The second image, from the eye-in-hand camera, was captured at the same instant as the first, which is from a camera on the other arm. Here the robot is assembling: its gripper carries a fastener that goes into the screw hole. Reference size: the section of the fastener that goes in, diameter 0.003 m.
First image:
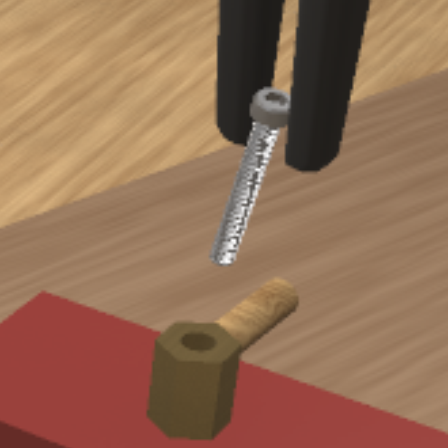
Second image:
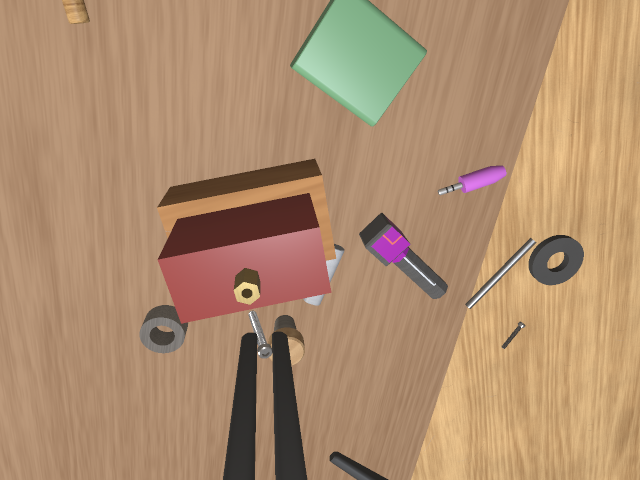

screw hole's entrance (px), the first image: (198, 341)
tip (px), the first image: (221, 259)
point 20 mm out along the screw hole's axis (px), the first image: (217, 193)
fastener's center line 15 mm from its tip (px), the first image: (257, 153)
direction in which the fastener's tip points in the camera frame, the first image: [-0.13, 0.67, 0.73]
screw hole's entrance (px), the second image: (247, 293)
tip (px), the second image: (252, 313)
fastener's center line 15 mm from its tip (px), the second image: (261, 339)
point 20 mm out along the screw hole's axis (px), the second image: (244, 323)
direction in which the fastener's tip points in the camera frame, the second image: [-0.32, -0.42, 0.85]
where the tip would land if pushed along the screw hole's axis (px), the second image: (253, 295)
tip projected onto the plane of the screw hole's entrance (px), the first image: (208, 351)
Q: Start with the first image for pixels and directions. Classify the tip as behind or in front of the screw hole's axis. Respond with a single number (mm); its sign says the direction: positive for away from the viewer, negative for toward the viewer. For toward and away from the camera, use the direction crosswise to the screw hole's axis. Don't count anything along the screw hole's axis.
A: -2.1
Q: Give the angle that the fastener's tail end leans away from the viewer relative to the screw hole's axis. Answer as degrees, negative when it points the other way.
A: -8
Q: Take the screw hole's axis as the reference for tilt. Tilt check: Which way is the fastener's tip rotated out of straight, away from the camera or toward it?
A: The tip is rotated 8° away from the camera.
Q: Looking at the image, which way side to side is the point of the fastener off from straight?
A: Left
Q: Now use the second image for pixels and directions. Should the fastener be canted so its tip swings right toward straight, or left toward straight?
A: Right
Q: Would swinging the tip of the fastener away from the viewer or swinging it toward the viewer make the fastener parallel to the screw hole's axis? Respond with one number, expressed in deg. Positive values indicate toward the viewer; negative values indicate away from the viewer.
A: 0
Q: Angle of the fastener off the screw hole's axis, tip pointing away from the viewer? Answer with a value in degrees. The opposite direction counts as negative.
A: 0
